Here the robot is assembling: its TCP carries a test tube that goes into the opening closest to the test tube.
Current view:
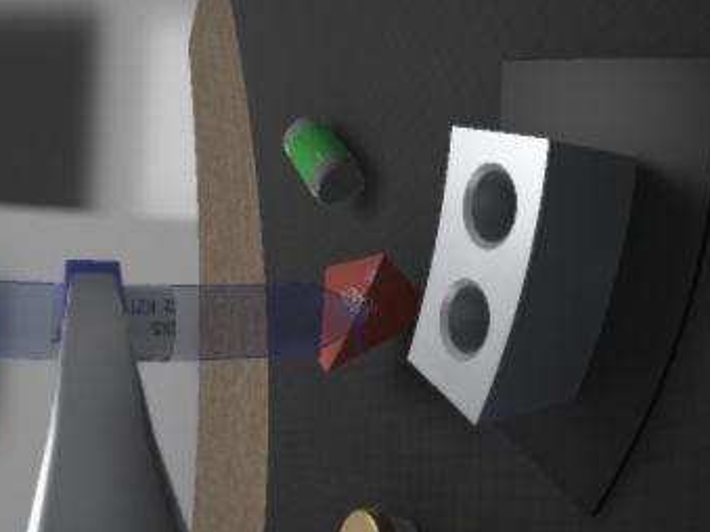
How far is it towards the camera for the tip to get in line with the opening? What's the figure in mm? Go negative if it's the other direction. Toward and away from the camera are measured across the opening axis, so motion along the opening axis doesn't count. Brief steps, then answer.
Tip at (363, 314), opening at (463, 320)
Gap along the axis ≈ 37.9 mm
Pushed straight in, it lands at (468, 308)
Its miss has a component of 4.9 px closer to the camera
Scale that way ≈ 2.11 px/mm
Offset = 4.9 / 2.11 = 2.3 mm
Answer: -2.3
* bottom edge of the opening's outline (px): (462, 354)
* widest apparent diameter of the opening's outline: 69 px
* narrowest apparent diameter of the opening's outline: 42 px
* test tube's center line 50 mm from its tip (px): (179, 322)
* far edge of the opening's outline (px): (443, 321)
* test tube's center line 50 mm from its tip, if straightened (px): (178, 313)
